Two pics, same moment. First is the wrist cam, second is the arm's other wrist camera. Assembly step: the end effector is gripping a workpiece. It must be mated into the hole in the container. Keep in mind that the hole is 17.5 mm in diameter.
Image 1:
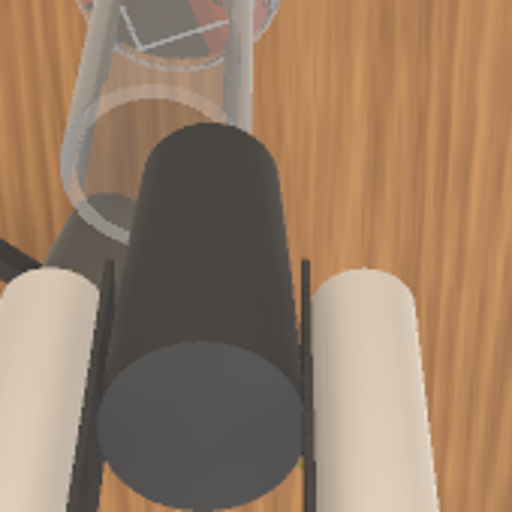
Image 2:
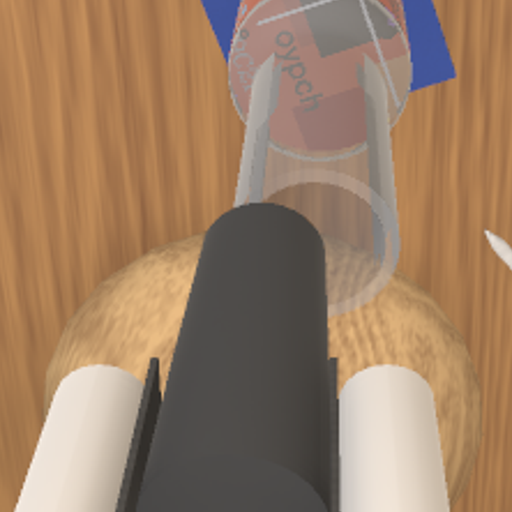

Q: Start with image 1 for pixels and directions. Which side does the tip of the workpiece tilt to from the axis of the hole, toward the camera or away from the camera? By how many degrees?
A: Away, 3 degrees

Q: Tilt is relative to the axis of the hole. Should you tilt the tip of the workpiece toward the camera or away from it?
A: toward

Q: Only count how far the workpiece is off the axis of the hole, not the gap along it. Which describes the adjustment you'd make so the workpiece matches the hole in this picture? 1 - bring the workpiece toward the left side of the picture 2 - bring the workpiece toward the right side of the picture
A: 1
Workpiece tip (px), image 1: (210, 184)
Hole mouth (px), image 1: (155, 169)
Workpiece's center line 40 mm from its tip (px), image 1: (203, 396)
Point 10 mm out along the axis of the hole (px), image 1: (150, 216)
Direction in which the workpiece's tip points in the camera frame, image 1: [-0.03, -0.48, 0.88]
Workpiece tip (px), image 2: (263, 255)
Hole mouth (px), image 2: (314, 245)
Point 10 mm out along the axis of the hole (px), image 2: (313, 288)
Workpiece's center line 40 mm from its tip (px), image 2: (237, 490)
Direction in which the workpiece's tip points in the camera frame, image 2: [0.02, -0.52, 0.85]
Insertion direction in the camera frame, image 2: [0.01, -0.48, 0.88]
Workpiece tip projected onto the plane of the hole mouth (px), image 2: (264, 243)
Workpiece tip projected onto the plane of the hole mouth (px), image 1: (211, 171)

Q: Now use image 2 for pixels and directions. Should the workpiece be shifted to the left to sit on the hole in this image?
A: No
